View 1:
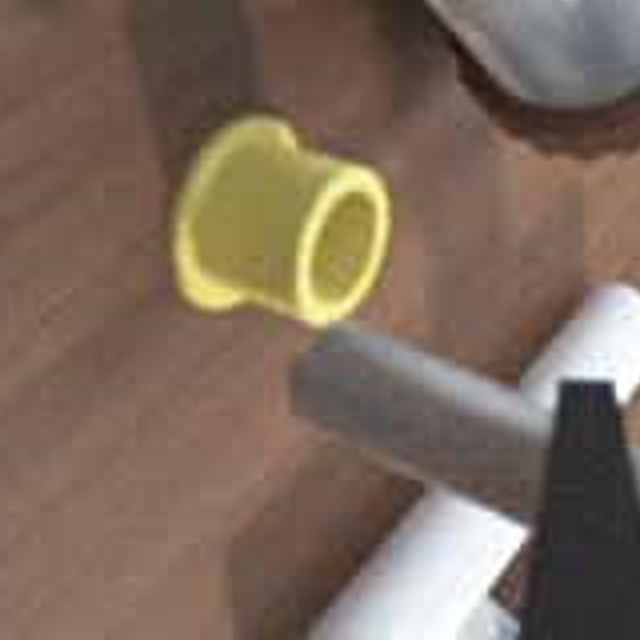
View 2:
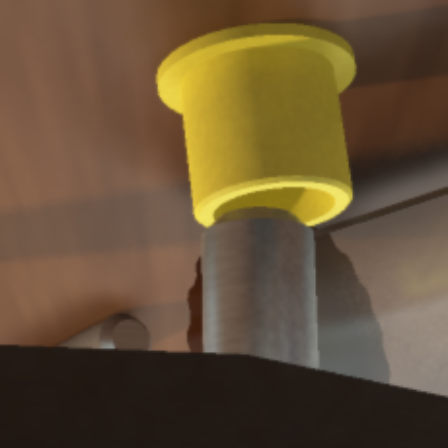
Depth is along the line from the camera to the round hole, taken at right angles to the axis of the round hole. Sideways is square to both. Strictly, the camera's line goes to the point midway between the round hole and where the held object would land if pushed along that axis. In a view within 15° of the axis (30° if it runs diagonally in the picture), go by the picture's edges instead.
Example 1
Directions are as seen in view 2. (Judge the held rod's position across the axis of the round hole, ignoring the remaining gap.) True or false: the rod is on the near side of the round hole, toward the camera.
True
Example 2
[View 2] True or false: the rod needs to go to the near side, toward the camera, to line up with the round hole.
False
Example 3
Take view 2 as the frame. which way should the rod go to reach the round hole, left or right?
right
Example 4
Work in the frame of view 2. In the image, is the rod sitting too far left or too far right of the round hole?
Left
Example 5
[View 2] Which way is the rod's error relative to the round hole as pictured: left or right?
Left
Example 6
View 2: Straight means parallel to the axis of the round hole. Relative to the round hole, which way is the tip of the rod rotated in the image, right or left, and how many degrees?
Right, 6 degrees
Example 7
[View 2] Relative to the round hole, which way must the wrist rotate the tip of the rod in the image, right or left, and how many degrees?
Left, 6 degrees
